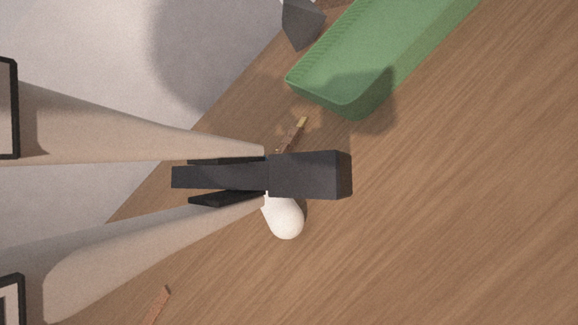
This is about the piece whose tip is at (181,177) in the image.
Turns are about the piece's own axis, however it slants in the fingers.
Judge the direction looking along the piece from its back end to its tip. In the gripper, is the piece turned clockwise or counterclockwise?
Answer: Clockwise
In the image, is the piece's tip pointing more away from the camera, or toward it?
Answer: Away
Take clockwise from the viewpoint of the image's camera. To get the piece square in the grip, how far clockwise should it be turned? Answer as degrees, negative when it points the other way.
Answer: -6
